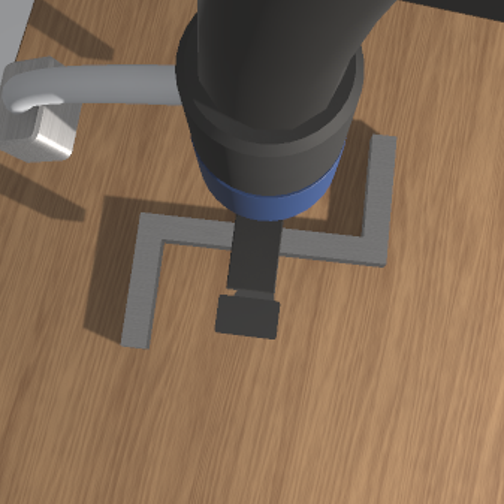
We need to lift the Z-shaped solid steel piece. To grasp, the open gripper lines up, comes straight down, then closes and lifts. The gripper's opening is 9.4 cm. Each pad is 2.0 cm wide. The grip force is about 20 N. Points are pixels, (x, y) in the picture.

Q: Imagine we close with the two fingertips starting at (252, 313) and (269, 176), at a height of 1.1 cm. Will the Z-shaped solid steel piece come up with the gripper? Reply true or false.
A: true
